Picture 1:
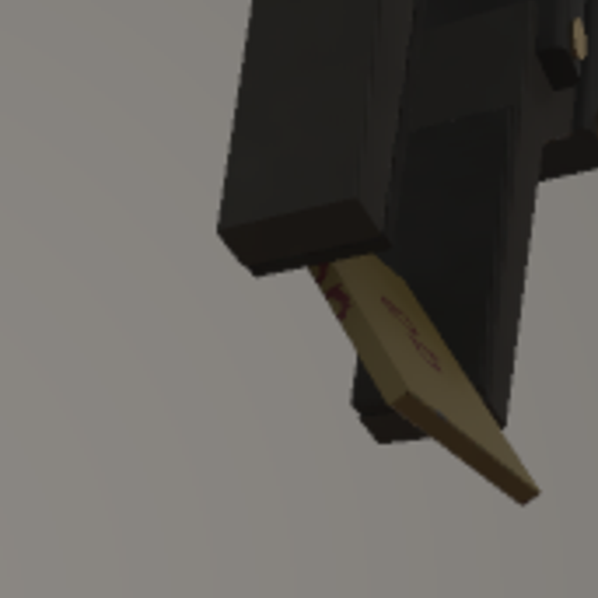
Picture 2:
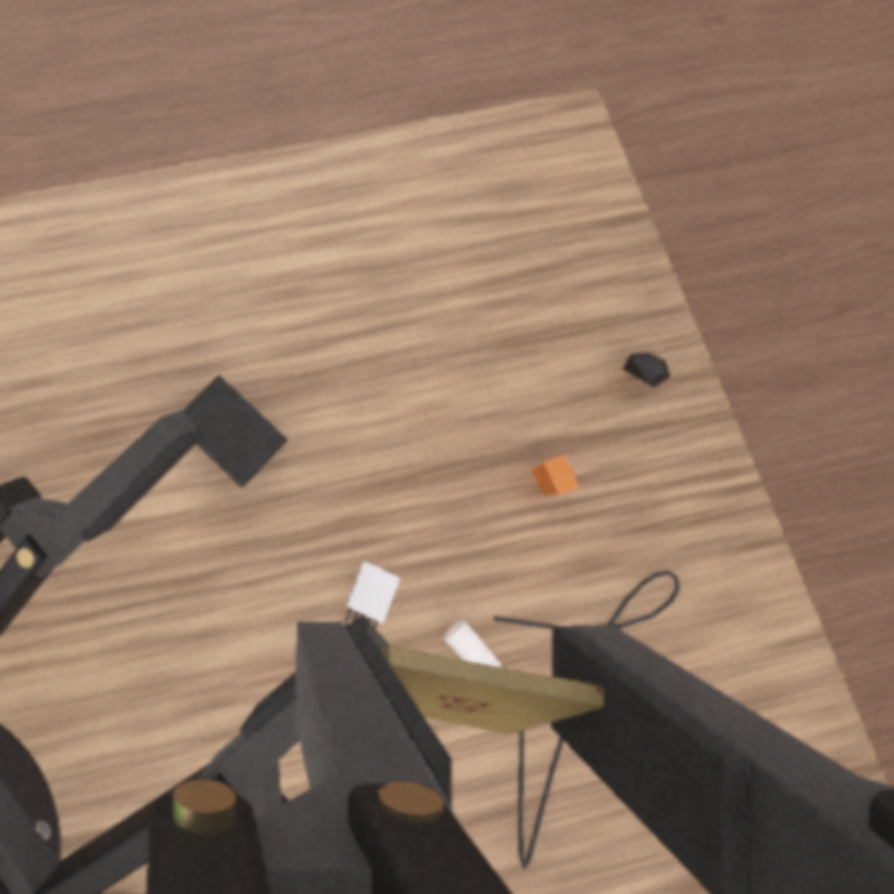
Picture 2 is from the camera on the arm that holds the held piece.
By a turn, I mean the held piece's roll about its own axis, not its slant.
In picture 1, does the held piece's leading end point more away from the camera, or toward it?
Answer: Toward

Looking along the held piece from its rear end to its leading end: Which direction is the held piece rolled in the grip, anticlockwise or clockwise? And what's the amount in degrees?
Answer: Clockwise, 10 degrees

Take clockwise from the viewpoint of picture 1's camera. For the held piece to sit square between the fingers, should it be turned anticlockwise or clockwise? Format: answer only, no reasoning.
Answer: Clockwise
